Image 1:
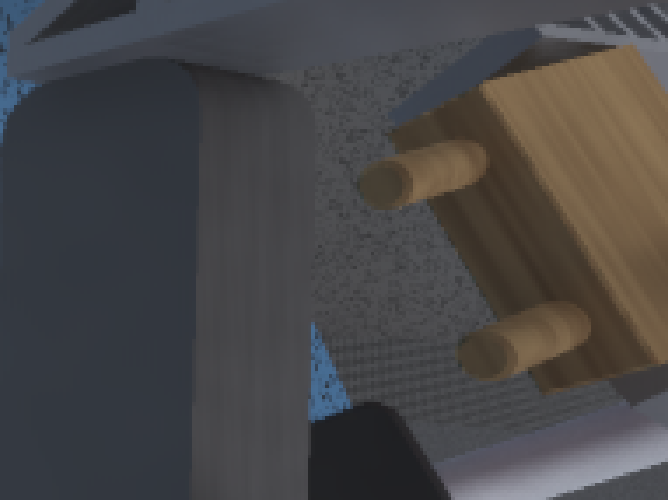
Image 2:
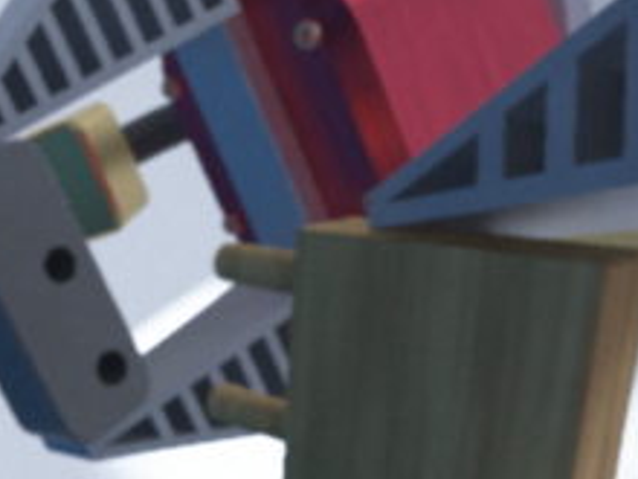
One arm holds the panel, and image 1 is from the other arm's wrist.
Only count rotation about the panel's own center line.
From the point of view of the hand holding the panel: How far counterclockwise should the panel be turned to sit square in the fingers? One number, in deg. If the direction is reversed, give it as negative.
-14
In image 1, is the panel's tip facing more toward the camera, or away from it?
toward
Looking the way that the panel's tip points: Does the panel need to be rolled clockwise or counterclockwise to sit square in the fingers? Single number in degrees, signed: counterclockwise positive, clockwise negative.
-14
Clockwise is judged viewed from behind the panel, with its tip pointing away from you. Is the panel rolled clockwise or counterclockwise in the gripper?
counterclockwise
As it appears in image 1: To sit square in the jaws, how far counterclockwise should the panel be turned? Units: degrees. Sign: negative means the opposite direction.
14
